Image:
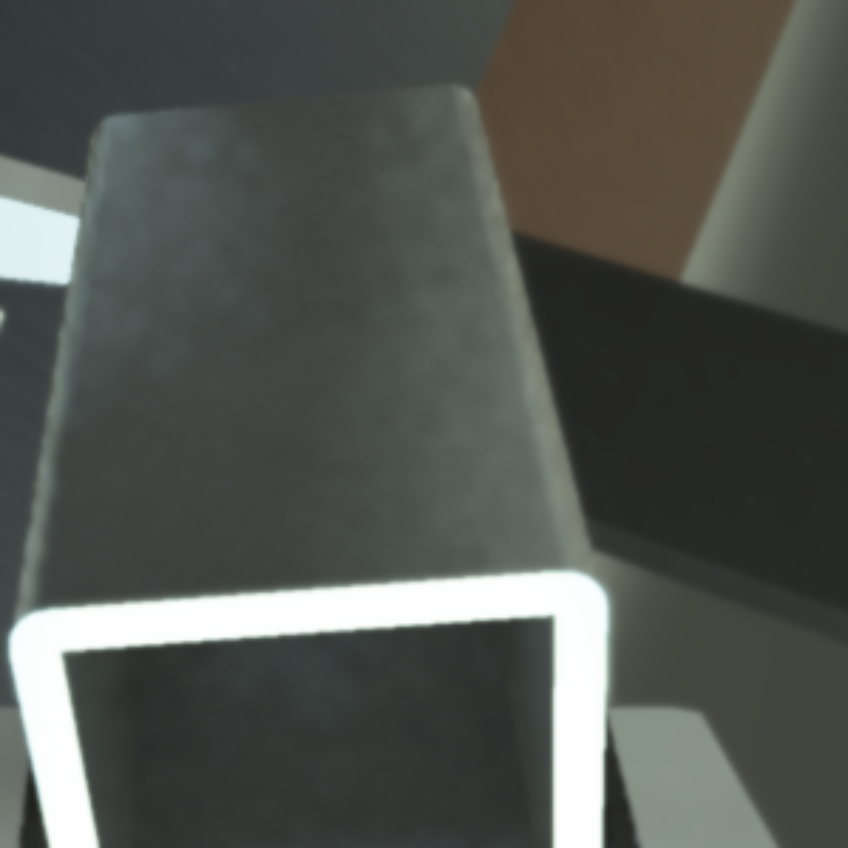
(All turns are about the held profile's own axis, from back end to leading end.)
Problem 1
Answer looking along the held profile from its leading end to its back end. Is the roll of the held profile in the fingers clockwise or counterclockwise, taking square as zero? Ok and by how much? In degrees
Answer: Clockwise, 6°
